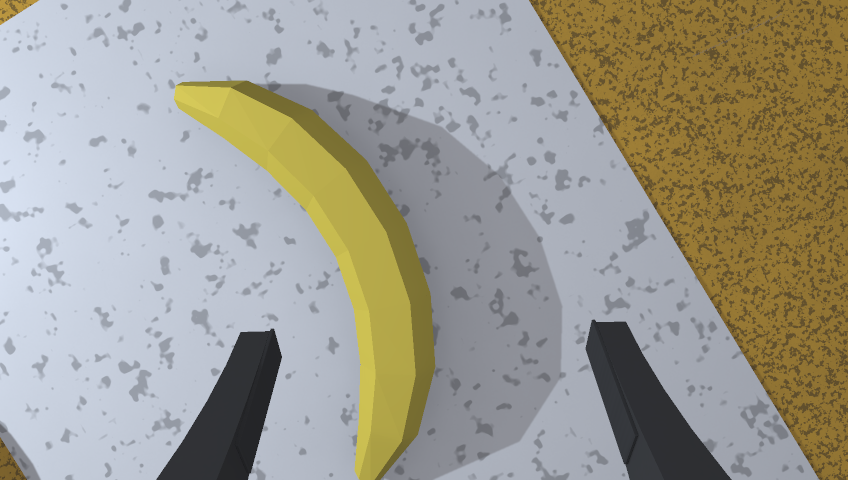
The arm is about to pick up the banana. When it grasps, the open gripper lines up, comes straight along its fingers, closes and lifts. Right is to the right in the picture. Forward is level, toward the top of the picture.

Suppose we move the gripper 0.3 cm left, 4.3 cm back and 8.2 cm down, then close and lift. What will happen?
It's held firmly, and lifts cleanly.

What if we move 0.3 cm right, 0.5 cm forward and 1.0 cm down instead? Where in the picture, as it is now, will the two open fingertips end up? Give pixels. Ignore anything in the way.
[300, 315] and [588, 307]

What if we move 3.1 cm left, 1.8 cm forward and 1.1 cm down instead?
[166, 264] and [450, 256]

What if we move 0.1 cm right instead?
[281, 342] and [591, 334]
